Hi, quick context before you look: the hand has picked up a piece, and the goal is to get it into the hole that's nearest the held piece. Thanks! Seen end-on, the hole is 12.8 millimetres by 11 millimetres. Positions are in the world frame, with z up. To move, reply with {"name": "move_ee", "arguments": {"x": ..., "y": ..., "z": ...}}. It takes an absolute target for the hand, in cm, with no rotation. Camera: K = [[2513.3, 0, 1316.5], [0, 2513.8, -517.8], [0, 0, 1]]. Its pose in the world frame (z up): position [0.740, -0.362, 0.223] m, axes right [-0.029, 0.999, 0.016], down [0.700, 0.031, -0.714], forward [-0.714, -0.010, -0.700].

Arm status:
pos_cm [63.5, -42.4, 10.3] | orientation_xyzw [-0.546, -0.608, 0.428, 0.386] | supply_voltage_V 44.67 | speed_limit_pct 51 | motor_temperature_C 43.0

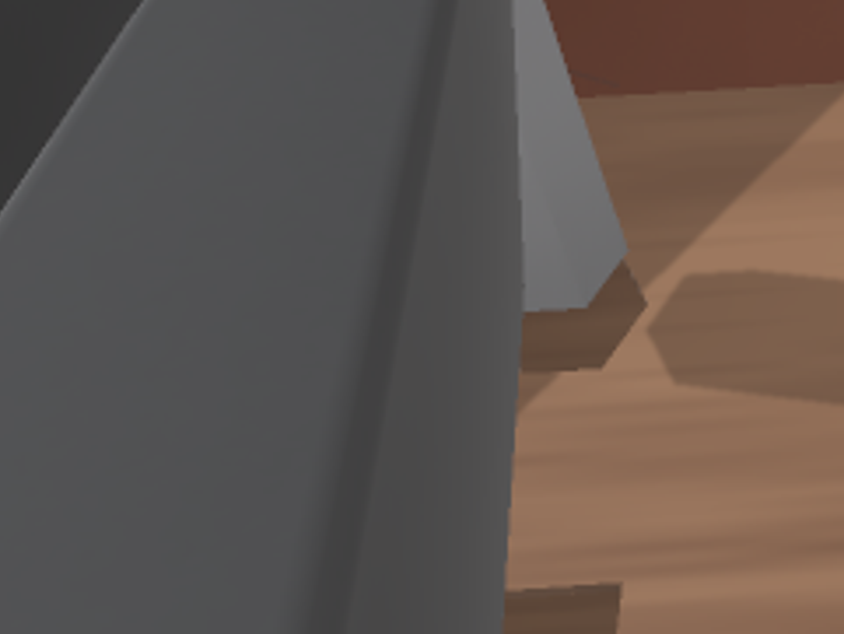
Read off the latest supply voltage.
44.67 V

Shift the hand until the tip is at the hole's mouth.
{"name": "move_ee", "arguments": {"x": 63.5, "y": -42.5, "z": 9.4}}

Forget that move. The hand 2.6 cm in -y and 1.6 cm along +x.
{"name": "move_ee", "arguments": {"x": 65.1, "y": -45.0, "z": 10.3}}
